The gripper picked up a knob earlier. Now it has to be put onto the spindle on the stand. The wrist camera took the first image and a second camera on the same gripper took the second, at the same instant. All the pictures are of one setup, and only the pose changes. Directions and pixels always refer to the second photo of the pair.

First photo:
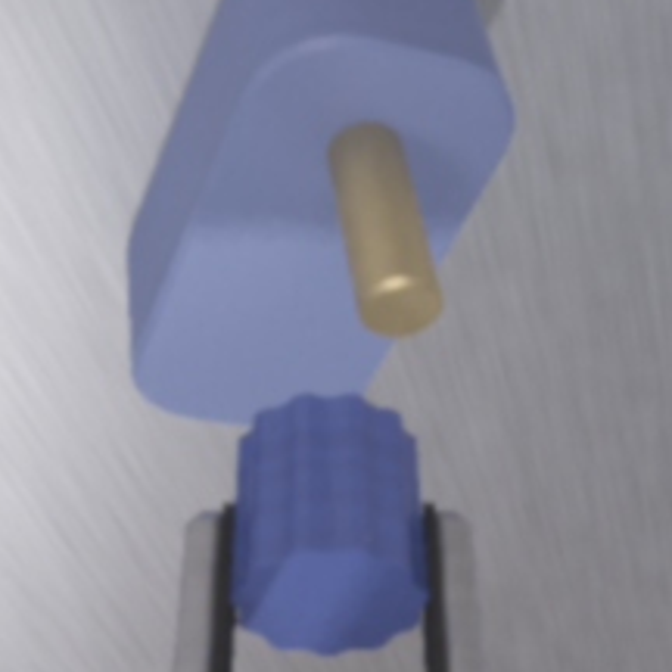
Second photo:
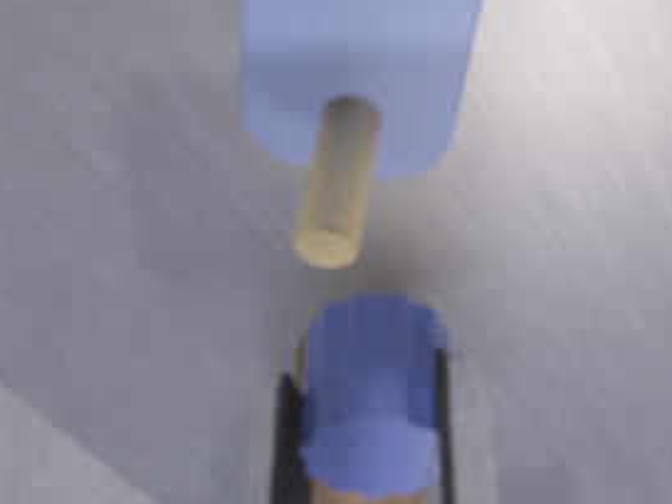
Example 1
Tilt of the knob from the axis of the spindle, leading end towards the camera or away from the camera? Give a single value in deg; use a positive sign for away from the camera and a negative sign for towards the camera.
3
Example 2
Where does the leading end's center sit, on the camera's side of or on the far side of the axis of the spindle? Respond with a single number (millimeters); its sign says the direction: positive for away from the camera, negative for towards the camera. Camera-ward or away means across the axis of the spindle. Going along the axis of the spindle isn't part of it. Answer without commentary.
-4.8
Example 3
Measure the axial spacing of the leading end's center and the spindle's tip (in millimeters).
15.0 mm

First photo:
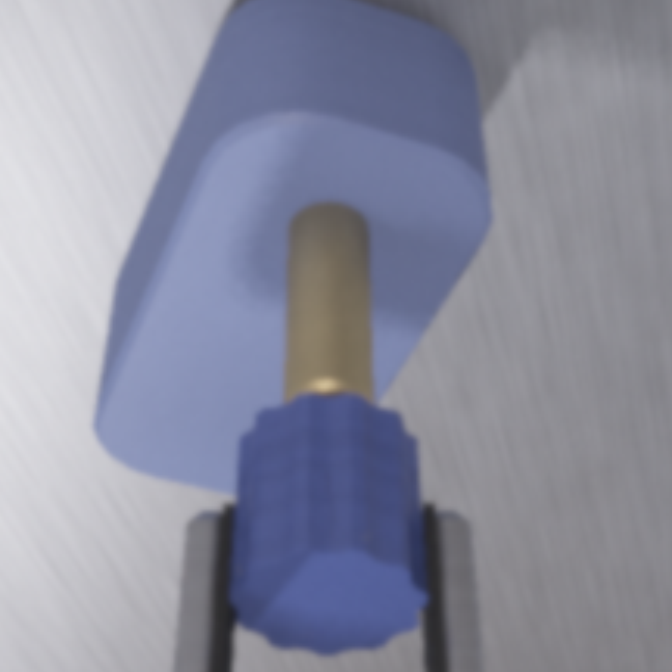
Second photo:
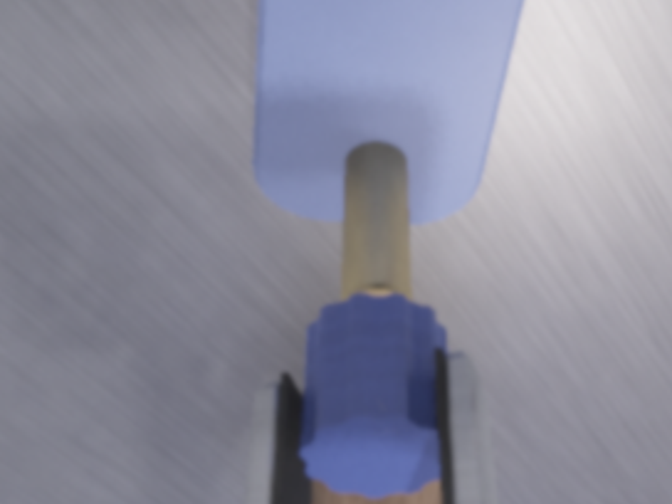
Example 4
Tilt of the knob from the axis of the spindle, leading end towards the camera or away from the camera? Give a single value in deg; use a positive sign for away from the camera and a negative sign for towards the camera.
0
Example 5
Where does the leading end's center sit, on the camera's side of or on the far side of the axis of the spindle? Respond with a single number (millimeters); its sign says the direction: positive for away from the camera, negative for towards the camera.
-0.1
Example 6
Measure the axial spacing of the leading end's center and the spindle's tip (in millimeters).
3.9 mm

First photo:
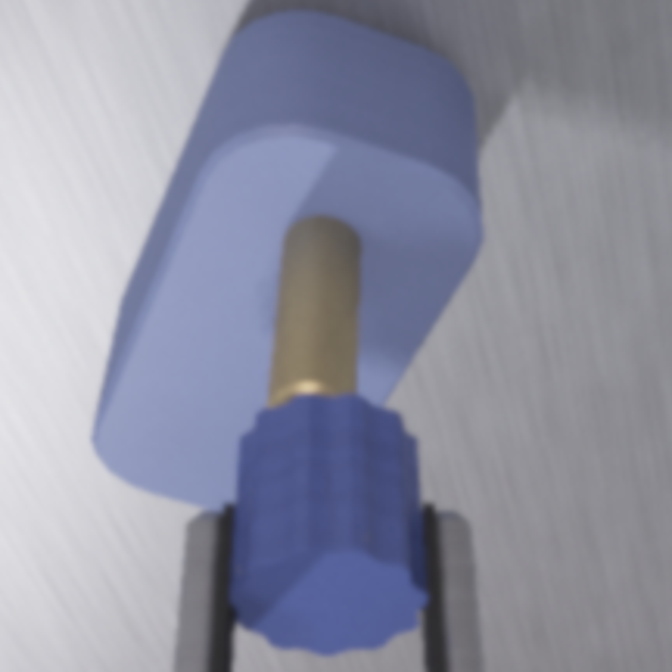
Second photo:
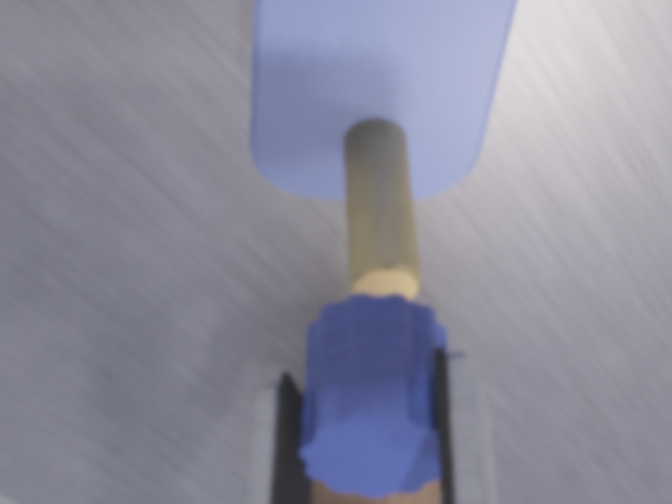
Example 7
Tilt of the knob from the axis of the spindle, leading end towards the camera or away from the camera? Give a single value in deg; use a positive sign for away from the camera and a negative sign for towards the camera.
2
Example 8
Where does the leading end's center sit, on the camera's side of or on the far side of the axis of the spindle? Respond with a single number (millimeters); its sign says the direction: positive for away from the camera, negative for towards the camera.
2.1
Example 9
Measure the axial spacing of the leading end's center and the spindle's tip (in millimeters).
5.2 mm

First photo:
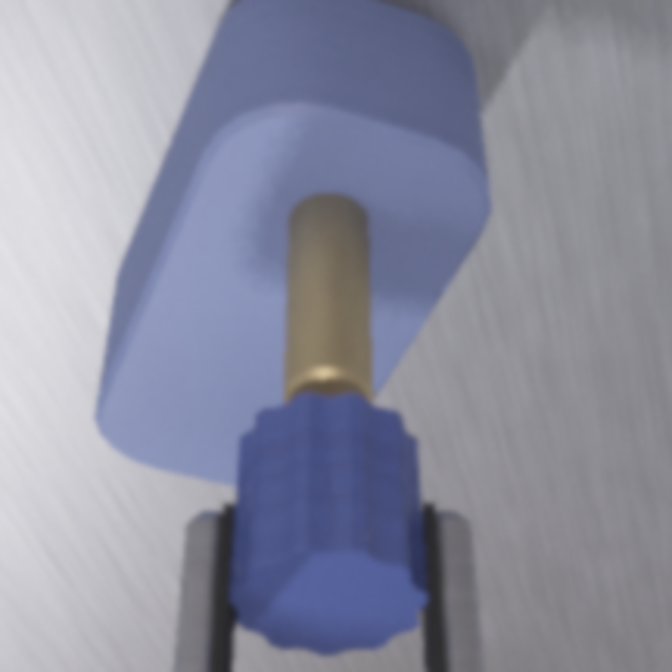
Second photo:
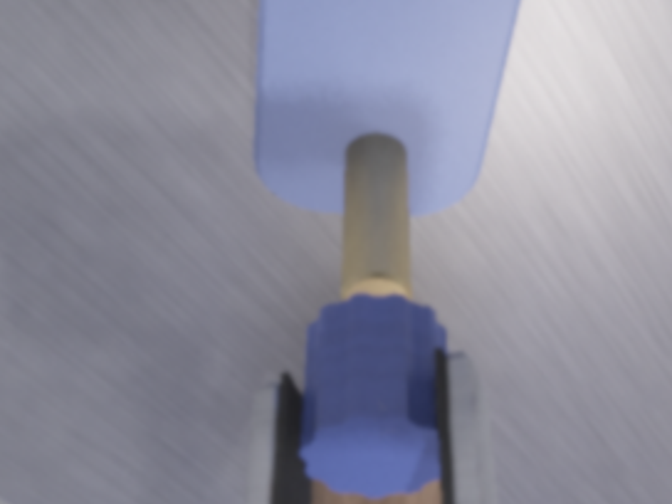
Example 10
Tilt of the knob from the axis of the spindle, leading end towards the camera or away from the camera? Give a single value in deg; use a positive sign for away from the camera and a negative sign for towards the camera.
0
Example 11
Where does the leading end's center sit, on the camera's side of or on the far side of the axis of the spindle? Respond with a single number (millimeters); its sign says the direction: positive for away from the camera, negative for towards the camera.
0.0
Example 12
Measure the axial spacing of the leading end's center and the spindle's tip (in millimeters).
5.5 mm

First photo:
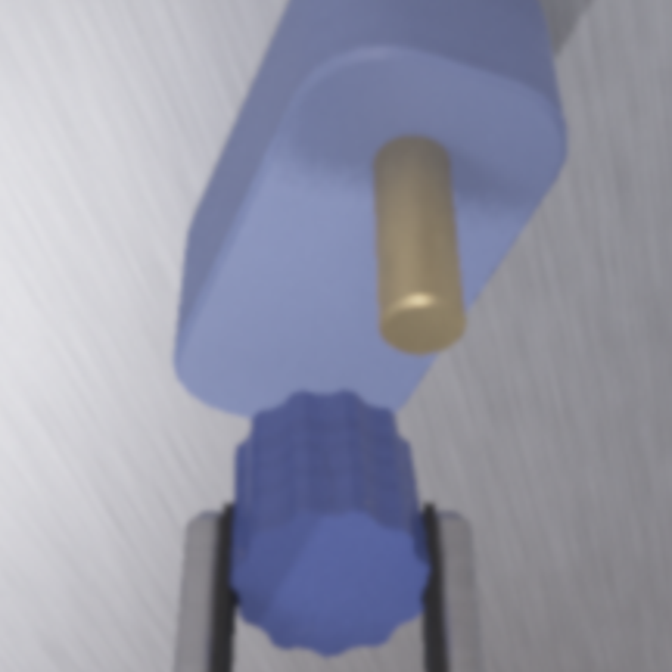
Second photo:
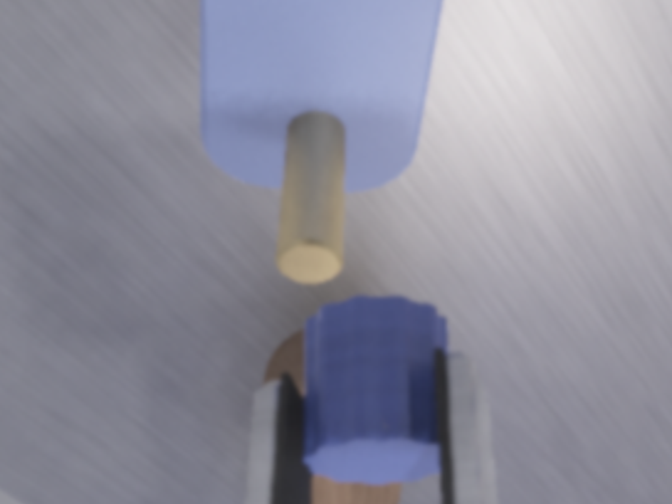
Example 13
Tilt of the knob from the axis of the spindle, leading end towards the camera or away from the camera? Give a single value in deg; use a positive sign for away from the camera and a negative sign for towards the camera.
-13
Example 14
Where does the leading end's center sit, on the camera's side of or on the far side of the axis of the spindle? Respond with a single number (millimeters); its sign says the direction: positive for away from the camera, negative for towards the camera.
-5.7
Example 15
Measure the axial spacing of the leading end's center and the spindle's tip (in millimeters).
13.7 mm
